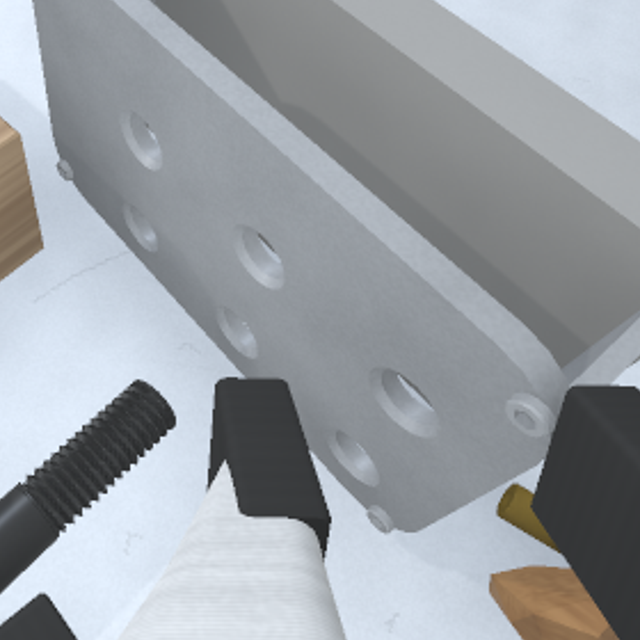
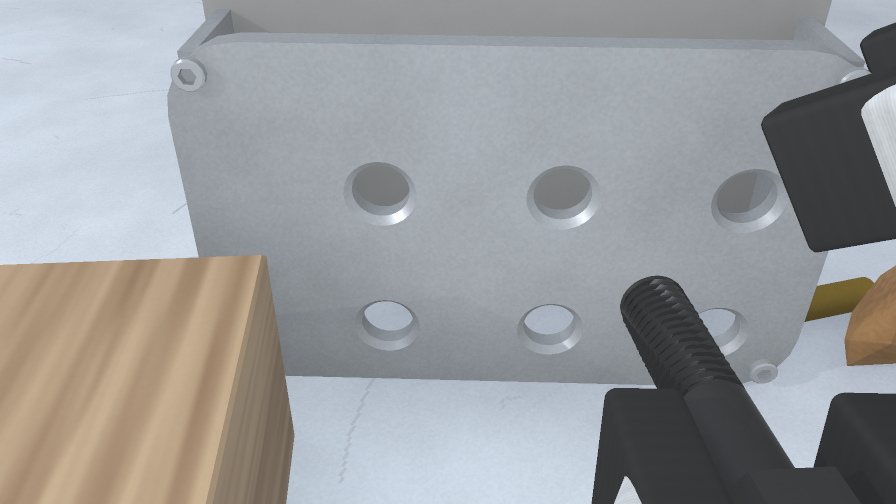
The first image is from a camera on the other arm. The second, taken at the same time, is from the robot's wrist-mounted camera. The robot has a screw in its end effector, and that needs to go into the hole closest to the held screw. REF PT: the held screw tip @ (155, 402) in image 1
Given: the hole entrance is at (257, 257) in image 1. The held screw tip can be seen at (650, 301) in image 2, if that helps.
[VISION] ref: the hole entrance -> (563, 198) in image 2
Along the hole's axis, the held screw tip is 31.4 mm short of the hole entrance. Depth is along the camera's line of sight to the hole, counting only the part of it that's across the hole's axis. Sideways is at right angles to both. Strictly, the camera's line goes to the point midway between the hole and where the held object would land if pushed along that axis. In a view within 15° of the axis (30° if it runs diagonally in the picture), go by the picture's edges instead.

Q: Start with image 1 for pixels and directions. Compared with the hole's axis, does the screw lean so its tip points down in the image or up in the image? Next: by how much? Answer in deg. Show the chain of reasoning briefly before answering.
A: Tip at (155, 402)
20 mm back along its center line: (60, 490)
If it were straight, that would be at (51, 480)
The difference has a component of 12.1 px down in the image
At about 6.85 px/mm, that's 12.1 / 6.85 = 1.8 mm
Its back end leans asin(1.8 / 20) = 5° that way, so its tip points up in the image
So: up, 5°
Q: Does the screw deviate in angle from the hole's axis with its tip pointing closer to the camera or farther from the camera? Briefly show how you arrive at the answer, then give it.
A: If it were straight, the screw would be seen about 77° from end-on
It's seen about 71° from end-on
Its back end leans 77 - 71 = 6° closer to the camera, so its tip points farther from the camera
So: farther
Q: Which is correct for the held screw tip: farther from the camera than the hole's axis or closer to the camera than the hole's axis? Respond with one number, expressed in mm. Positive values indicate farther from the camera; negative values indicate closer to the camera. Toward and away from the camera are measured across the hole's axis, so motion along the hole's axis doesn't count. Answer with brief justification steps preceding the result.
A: Image 1: tip at (155, 402), hole at (257, 257)
Image 2: tip at (650, 301), hole at (563, 198)
Let g be the gap along the axis, d the offset away from image 1's camera, and s the offset downward in image 1
s ≈ 9.6 mm
In image 1 it looks 26.5 mm out along the axis: 0.9 g + 0.44 d - 0.02 s = 26.5
In image 2 it looks 10.1 mm across the axis (right is positive): -0.51 d + 0.86 s = 10.1
Solving: g = 31.4 mm, d = -3.6 mm
So: -3.6
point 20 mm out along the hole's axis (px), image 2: (574, 260)
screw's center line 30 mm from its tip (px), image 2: (730, 444)
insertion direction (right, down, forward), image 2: [0.03, -0.56, 0.83]
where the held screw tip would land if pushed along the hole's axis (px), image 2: (619, 196)
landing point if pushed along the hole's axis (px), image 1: (298, 295)
